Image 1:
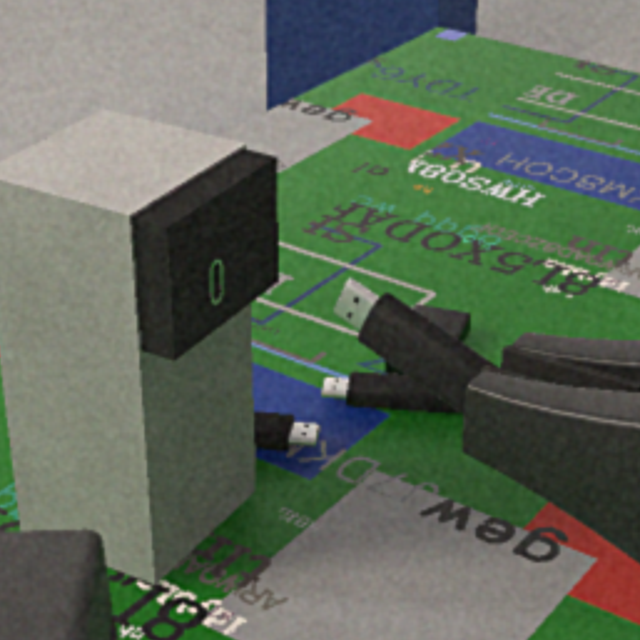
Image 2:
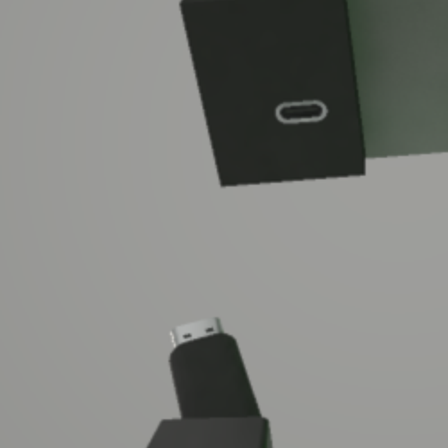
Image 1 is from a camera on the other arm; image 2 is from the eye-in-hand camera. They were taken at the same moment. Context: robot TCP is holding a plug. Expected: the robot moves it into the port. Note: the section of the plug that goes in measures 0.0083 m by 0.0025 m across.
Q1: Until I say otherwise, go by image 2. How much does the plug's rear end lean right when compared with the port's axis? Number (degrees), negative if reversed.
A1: 20
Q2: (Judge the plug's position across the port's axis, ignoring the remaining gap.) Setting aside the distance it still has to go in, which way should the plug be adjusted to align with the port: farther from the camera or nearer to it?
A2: Nearer
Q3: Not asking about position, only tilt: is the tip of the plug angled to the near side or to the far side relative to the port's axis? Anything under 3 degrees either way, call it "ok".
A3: Far side
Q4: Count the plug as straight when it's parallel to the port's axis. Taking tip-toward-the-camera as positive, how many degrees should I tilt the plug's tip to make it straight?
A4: 8 degrees
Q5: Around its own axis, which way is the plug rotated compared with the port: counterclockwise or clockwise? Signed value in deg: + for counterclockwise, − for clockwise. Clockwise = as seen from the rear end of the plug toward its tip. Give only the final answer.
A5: -4
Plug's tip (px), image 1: (342, 295)
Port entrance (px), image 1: (216, 282)
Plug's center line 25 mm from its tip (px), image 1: (450, 370)
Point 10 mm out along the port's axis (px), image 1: (256, 293)
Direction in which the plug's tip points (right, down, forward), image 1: [-0.81, -0.55, 0.21]
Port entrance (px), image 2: (301, 111)
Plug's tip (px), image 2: (196, 326)
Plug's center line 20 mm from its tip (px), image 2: (218, 408)
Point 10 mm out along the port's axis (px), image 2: (296, 135)
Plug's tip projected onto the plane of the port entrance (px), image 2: (235, 194)
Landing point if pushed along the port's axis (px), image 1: (161, 244)
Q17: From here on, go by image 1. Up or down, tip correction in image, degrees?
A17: Down 18°
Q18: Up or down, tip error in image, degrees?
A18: Up 18°
